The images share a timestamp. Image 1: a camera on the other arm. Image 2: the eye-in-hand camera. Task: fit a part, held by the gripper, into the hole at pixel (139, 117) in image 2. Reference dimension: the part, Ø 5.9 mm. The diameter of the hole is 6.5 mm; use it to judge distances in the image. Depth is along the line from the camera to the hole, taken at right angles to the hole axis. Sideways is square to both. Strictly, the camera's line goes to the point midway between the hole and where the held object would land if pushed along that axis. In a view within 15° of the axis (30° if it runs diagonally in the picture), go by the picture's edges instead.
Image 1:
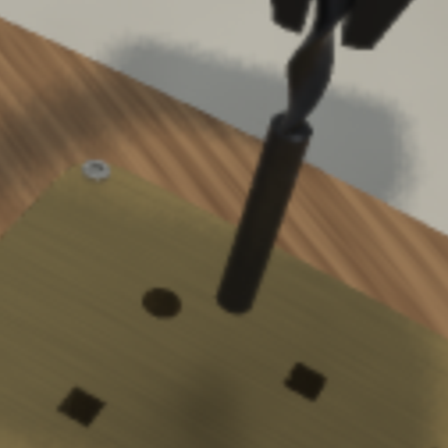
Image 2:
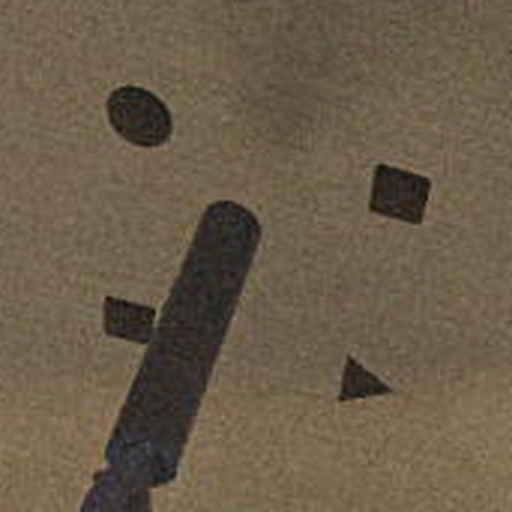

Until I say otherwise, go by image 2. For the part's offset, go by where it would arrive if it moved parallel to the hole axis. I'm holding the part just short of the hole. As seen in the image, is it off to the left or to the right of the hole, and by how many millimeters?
To the right, 11.7 mm
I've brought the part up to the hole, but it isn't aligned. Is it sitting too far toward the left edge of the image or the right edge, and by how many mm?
The right edge, 11.7 mm
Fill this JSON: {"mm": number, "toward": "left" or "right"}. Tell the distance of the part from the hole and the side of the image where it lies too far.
{"mm": 11.7, "toward": "right"}
